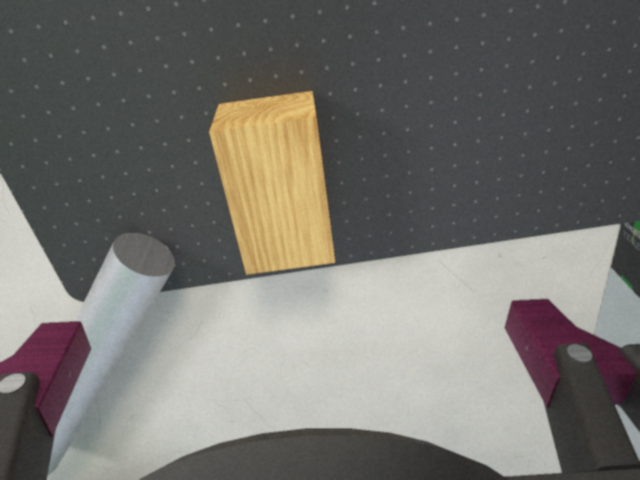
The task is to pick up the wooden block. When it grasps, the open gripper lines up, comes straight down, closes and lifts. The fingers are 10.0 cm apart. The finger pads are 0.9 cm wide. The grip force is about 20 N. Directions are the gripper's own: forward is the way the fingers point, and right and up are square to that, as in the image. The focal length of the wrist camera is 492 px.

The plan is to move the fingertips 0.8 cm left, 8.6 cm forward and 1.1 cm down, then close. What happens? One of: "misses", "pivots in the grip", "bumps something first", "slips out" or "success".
success

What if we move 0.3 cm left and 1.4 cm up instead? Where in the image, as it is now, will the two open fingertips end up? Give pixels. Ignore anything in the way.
[55, 288] and [508, 267]

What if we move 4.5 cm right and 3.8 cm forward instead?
[281, 237] and [603, 224]

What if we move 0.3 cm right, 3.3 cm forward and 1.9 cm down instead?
[149, 303] and [467, 288]

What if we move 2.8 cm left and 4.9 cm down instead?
[35, 465] and [382, 444]
